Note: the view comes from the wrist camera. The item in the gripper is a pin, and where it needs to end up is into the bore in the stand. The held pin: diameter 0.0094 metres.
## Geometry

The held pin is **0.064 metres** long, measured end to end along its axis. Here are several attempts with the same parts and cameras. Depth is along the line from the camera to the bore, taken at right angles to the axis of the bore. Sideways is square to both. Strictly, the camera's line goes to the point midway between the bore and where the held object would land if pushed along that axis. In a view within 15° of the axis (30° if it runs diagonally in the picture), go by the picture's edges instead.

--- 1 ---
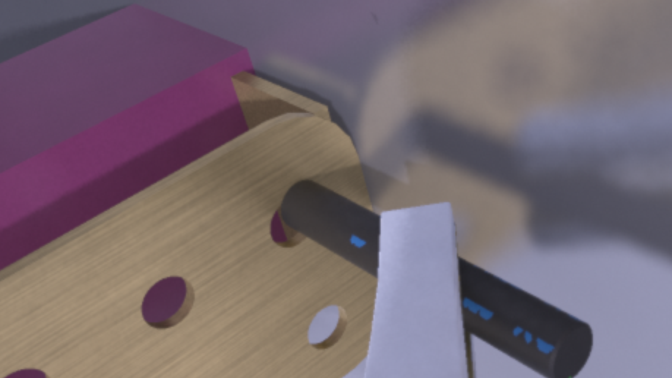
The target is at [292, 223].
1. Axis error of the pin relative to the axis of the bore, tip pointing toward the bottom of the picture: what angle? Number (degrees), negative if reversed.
0

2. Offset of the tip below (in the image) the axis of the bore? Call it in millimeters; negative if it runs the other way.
-3.9
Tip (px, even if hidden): [301, 203]
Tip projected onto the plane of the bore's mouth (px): [300, 203]
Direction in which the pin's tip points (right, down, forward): [-0.69, -0.35, 0.63]
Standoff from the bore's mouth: 0.2 mm

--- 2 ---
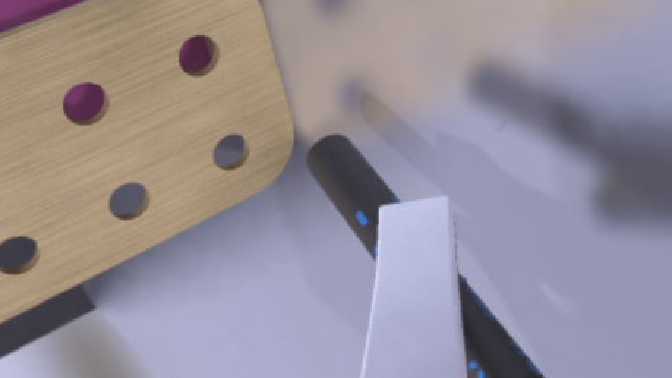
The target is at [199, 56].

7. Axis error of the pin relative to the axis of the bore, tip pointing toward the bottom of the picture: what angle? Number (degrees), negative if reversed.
-9

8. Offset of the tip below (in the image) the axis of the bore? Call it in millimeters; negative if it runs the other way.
-0.7

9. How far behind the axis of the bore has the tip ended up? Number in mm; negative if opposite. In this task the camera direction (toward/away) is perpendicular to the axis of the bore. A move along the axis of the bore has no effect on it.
-1.2
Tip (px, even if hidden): [329, 155]
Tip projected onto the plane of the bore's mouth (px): [197, 50]
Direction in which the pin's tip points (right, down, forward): [-0.50, -0.59, 0.63]
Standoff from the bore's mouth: 56.5 mm

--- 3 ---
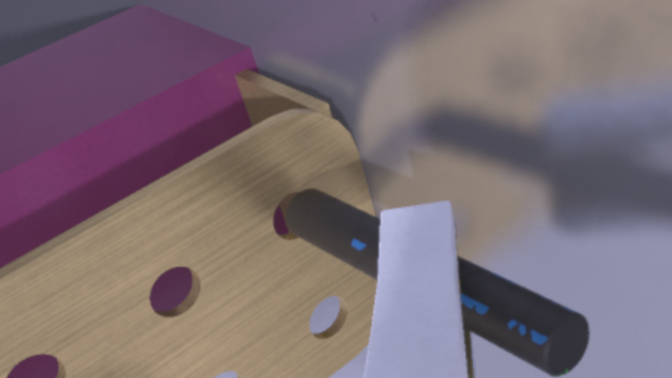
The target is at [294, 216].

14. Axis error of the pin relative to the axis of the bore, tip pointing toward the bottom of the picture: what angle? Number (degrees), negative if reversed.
1

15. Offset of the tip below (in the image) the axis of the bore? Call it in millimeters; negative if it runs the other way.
-1.7

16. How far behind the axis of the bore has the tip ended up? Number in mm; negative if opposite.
-2.2
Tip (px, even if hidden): [306, 212]
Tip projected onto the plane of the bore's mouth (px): [291, 203]
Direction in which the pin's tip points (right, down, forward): [-0.67, -0.31, 0.67]
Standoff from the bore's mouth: 4.9 mm

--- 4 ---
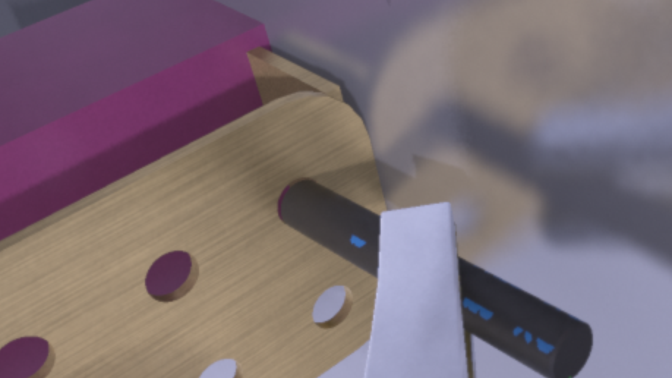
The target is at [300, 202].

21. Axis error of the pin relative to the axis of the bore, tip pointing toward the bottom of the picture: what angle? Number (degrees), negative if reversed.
3

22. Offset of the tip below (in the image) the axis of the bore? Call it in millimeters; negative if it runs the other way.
0.1
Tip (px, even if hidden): [301, 203]
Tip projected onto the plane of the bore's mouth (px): [299, 202]
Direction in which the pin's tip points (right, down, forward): [-0.69, -0.35, 0.63]
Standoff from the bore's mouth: 0.4 mm

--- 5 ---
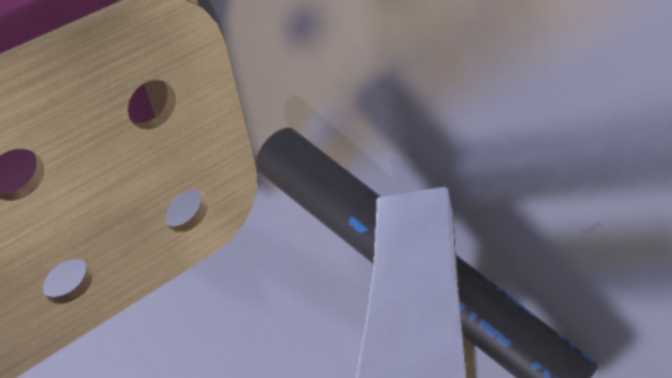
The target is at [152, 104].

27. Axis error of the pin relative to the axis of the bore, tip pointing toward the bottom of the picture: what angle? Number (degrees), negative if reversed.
-2

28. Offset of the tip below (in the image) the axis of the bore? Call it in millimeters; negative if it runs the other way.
-6.2

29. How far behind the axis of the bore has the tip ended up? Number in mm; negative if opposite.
2.2
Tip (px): [274, 149]
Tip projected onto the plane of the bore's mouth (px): [180, 83]
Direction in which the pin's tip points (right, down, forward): [-0.77, -0.59, 0.26]
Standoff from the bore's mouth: 28.2 mm

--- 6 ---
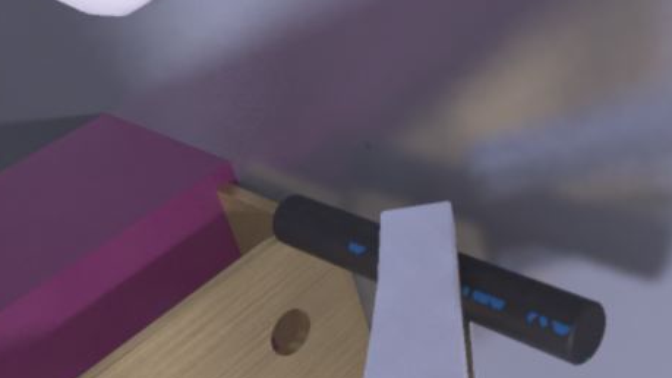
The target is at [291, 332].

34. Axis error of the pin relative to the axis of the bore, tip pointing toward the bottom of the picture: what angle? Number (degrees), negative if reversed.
1

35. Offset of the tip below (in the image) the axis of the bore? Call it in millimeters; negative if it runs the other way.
-18.9

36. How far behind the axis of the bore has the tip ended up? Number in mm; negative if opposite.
-13.5
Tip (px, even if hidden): [291, 218]
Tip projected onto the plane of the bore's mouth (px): [290, 218]
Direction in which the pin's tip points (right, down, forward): [-0.75, -0.27, 0.60]
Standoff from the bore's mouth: 0.3 mm

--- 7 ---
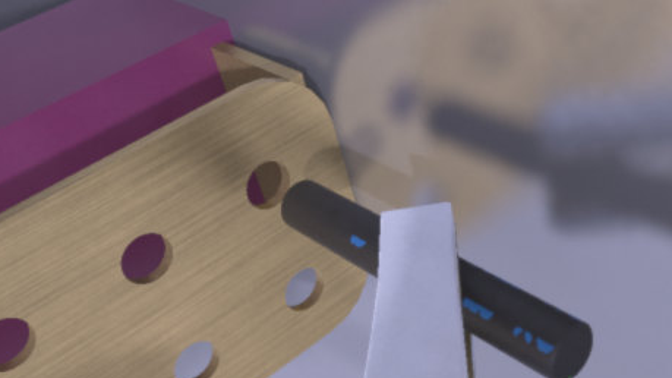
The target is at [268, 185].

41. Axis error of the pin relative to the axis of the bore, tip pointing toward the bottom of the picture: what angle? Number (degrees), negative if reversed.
0

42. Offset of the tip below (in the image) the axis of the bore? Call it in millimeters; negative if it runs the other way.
0.0

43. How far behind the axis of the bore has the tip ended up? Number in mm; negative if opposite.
0.0
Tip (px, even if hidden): [301, 203]
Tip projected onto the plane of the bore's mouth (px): [268, 185]
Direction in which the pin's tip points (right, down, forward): [-0.69, -0.35, 0.63]
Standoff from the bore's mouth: 10.6 mm

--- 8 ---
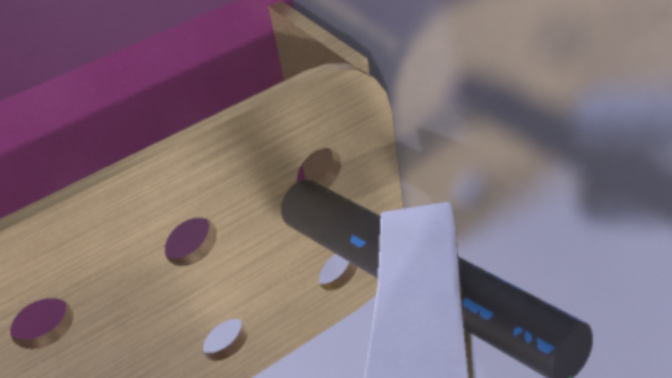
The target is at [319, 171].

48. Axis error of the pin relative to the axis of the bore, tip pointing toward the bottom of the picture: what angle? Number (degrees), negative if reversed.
8

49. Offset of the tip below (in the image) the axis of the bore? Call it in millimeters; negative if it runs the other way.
6.5
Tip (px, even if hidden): [301, 203]
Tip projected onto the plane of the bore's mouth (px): [298, 201]
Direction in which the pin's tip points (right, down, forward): [-0.69, -0.35, 0.63]
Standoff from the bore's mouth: 0.9 mm
